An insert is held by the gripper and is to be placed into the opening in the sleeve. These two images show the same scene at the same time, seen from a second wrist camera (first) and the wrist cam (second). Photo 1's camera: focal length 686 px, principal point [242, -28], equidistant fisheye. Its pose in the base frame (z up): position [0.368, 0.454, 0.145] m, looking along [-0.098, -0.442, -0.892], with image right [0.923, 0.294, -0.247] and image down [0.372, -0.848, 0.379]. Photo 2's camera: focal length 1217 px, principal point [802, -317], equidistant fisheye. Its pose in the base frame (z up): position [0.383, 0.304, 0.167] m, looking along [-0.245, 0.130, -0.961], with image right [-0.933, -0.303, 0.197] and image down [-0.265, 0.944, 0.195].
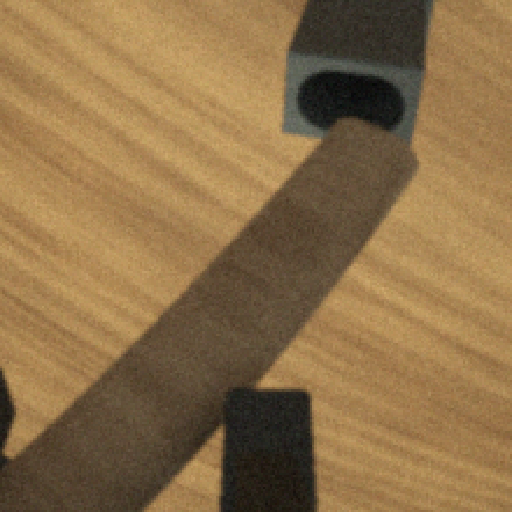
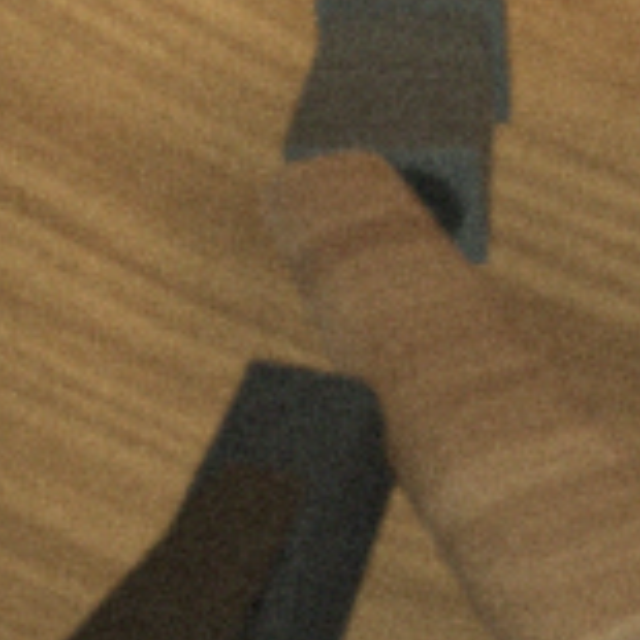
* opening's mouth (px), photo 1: [350, 104]
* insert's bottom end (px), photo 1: [376, 147]
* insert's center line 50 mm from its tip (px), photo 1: [178, 382]
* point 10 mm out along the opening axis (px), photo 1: [342, 139]
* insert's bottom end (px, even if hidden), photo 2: [330, 196]
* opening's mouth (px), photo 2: [386, 211]
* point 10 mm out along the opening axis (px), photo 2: [377, 263]
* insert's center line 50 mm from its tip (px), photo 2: [483, 427]
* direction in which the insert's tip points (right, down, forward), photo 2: [-0.56, 0.01, 0.83]
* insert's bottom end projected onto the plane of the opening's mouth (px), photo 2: [335, 176]
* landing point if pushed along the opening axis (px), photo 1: [378, 132]

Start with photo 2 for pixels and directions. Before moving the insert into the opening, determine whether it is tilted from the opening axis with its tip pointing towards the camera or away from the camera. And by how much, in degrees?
away, 18°

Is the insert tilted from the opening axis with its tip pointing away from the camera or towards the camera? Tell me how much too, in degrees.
away, 18°

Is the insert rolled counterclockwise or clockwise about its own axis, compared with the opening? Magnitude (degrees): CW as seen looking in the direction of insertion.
counterclockwise, 1°

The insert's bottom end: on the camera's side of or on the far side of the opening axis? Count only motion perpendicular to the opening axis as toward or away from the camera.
camera's side

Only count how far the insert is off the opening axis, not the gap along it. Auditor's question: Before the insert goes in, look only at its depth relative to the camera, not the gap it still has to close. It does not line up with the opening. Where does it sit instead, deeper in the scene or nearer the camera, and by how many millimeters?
Nearer the camera, 3.2 mm

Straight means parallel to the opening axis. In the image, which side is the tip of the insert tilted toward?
Left
